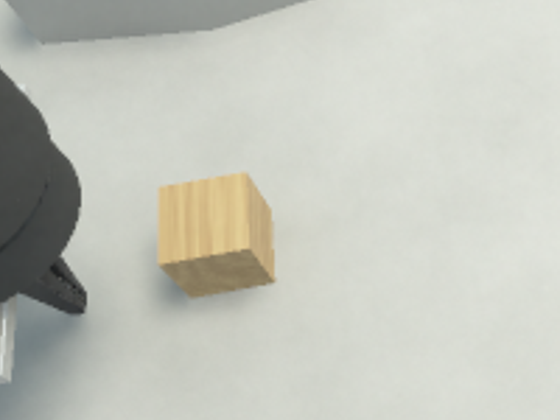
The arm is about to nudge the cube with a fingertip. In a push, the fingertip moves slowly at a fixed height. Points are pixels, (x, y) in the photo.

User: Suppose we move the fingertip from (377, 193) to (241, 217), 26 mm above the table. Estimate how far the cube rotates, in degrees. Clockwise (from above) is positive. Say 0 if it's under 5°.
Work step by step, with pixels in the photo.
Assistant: In the photo, it goes mostly left.
The center of mass is at (218, 235). Projected to the push's height, it's at (207, 222).
The push's line passes through the center of mass.
Pushing left, through the center of mass, slides it with almost no turn.
Answer: 0
